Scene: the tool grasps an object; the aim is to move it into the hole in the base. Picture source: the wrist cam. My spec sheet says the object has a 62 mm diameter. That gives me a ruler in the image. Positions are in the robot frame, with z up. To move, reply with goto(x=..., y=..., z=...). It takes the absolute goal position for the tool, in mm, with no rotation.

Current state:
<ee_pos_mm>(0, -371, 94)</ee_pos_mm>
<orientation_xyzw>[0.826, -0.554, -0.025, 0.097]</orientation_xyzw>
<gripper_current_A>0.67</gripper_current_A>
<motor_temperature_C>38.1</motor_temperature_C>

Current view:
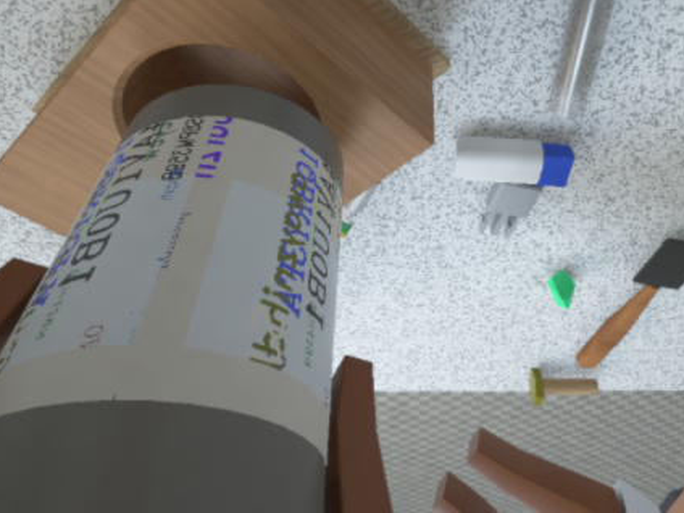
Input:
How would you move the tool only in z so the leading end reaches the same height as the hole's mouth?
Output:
goto(x=0, y=-371, z=77)
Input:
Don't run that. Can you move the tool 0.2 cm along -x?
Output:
goto(x=-2, y=-371, z=94)
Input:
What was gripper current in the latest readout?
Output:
0.67 A
